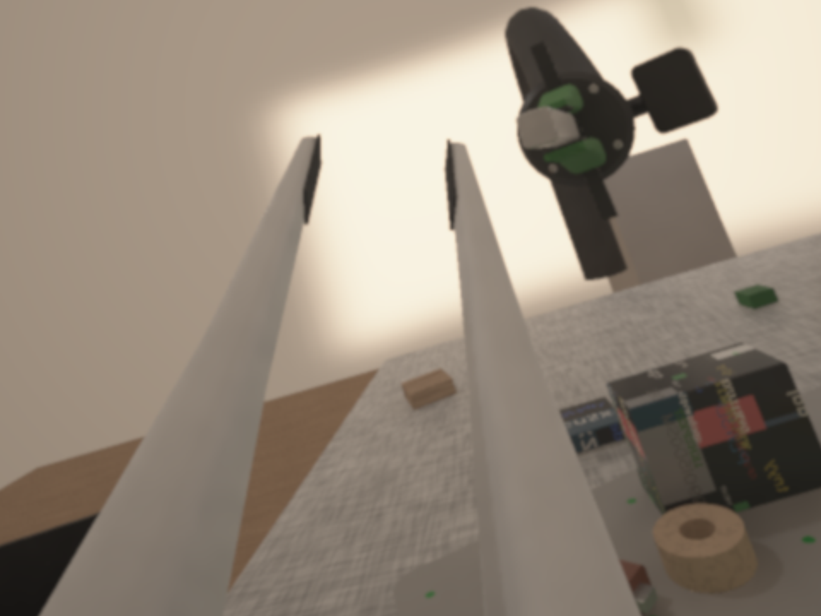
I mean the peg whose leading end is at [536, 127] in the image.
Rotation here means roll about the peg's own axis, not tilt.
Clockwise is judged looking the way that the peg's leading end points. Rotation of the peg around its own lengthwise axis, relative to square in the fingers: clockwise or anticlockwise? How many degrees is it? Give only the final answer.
anticlockwise, 4°

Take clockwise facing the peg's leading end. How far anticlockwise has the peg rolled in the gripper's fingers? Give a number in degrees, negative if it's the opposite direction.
-4

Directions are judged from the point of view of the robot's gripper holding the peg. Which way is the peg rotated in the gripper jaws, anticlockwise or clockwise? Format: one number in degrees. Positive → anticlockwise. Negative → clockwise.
4

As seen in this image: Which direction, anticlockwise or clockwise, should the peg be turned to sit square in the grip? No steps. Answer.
anticlockwise
